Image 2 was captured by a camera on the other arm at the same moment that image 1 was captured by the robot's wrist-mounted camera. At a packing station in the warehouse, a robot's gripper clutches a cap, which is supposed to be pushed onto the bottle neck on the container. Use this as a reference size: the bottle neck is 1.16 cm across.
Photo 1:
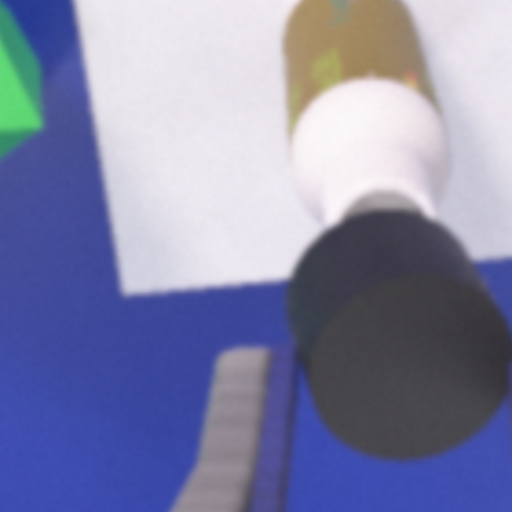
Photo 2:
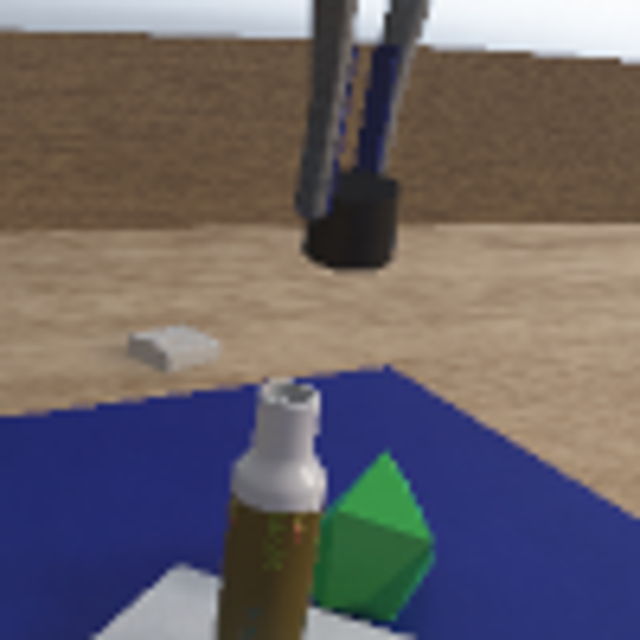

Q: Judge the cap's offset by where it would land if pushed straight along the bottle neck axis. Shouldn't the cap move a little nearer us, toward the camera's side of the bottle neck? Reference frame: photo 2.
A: No
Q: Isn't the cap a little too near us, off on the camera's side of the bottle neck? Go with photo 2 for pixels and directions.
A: Yes
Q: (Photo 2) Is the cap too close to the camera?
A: Yes.
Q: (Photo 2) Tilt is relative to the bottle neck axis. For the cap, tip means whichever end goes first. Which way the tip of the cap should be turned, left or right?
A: It should be turned to the left.
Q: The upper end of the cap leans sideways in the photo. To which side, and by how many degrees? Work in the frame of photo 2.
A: Left, 3°
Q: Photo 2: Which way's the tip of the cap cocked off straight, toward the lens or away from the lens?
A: Away
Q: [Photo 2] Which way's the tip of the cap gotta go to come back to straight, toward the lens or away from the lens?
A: Toward
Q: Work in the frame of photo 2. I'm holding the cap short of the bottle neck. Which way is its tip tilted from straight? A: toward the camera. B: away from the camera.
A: B
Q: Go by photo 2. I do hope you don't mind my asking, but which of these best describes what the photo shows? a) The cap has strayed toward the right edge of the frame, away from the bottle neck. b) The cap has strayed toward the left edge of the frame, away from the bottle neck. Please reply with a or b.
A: a
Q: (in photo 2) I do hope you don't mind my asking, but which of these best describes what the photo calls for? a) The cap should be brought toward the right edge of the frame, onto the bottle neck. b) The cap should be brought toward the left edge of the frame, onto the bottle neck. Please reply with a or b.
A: b
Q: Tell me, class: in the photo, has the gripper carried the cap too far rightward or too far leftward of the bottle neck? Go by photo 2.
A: It has carried it too far rightward.
